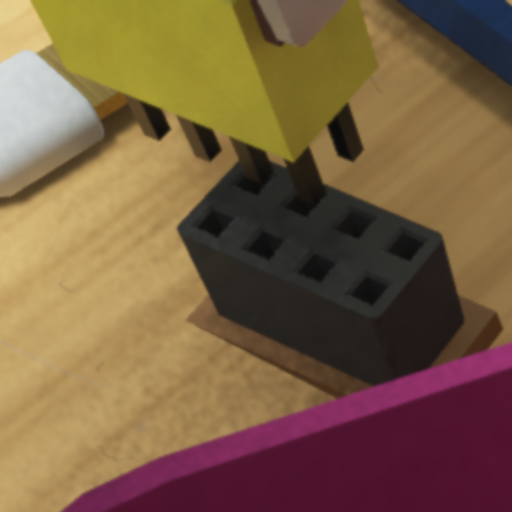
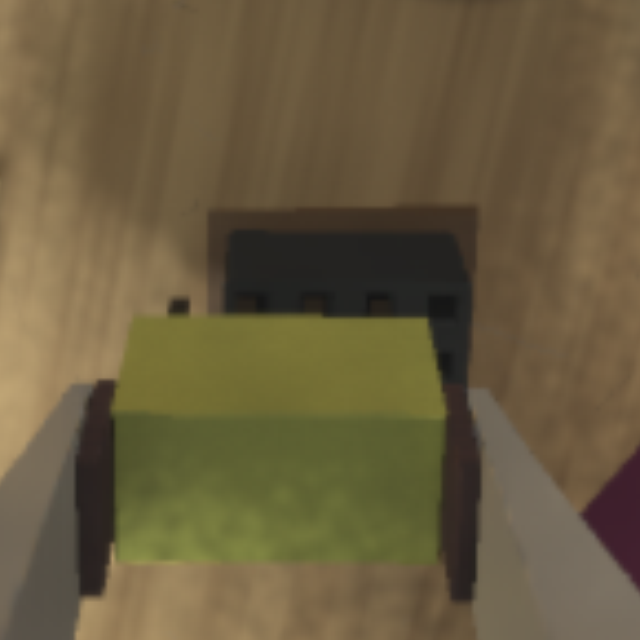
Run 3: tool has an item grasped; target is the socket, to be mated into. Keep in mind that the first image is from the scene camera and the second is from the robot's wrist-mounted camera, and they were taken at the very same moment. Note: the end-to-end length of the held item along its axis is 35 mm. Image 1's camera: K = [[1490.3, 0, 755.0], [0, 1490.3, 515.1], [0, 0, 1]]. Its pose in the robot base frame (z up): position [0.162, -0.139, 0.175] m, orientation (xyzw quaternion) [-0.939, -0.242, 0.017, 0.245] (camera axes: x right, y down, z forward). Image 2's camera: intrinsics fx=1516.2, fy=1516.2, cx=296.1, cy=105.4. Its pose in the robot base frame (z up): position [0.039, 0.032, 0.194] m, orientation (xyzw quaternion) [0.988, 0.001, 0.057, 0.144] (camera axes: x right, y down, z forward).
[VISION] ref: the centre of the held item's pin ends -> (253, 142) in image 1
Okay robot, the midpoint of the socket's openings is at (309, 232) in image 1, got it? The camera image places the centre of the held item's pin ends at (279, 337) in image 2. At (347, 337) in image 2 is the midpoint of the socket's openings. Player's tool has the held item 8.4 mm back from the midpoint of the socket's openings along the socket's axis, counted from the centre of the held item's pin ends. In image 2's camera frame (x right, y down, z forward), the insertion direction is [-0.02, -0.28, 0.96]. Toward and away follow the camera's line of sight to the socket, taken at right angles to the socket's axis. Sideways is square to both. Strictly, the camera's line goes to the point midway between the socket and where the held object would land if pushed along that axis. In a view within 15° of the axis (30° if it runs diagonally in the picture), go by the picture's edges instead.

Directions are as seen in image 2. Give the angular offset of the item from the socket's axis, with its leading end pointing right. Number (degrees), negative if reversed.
1

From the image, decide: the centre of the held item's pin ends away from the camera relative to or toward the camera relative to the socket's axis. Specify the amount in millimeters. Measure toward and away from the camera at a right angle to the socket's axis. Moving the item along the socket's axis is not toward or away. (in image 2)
Toward, 5 mm

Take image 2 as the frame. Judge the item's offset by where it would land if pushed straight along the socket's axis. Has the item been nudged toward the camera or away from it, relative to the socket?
Toward it

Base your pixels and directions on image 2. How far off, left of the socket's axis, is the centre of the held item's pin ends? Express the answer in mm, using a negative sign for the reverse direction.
8
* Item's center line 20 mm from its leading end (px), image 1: (200, 16)
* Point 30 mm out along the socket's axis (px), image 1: (240, 50)
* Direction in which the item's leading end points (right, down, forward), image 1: [0.01, 0.51, 0.86]
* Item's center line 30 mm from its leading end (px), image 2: (278, 466)
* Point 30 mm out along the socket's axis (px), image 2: (360, 456)
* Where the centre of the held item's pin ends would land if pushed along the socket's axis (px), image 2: (279, 308)
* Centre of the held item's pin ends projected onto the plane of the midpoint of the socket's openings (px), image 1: (272, 189)
